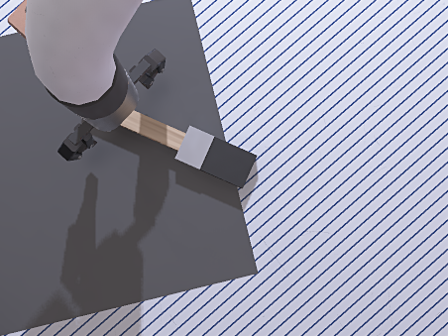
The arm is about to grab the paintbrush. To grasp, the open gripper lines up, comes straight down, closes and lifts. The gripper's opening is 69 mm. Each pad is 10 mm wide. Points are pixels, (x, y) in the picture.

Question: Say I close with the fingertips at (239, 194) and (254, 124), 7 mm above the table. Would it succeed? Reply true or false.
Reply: true
